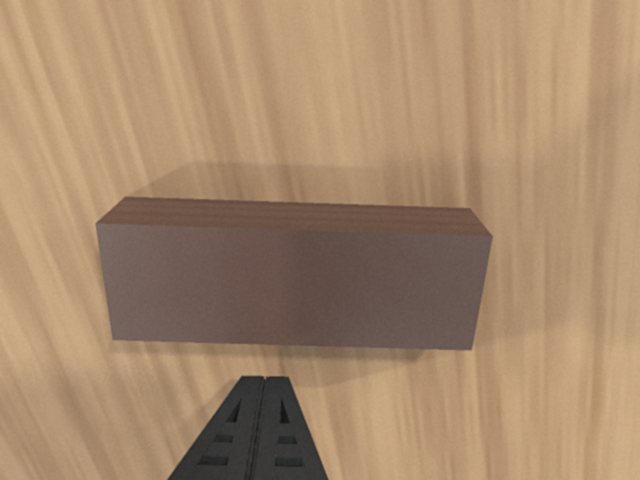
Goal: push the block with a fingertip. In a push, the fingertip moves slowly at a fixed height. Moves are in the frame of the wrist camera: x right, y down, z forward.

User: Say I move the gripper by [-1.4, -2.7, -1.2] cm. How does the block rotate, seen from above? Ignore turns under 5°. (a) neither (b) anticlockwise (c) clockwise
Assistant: c

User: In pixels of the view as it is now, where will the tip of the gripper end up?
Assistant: [193, 288]

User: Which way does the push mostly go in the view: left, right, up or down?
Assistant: up

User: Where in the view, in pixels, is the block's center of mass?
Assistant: [295, 272]
